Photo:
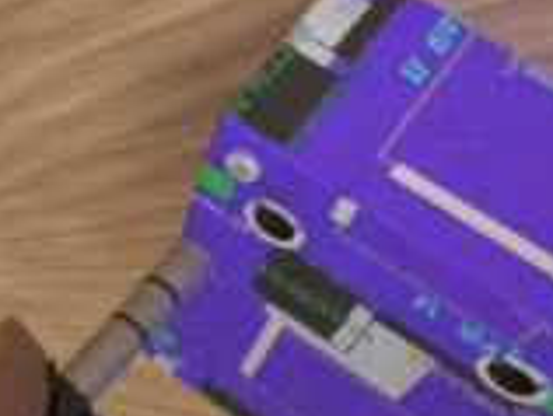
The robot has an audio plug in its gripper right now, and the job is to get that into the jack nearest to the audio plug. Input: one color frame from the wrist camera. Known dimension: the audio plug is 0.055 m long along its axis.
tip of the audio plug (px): [199, 251]
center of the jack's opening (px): [273, 224]
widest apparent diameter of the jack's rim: 48 px
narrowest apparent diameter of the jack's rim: 25 px
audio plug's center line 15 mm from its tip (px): [136, 321]
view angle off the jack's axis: 59°
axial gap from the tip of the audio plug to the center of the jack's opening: 6.4 mm
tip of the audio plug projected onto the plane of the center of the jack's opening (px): [224, 221]
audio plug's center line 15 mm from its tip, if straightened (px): [138, 326]
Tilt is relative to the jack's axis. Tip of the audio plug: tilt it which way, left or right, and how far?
3° to the left
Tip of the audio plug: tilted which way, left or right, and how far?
3° to the right
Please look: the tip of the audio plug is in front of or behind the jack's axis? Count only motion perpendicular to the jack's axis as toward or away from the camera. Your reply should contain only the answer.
behind
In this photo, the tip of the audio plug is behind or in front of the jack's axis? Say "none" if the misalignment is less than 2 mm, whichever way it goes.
behind
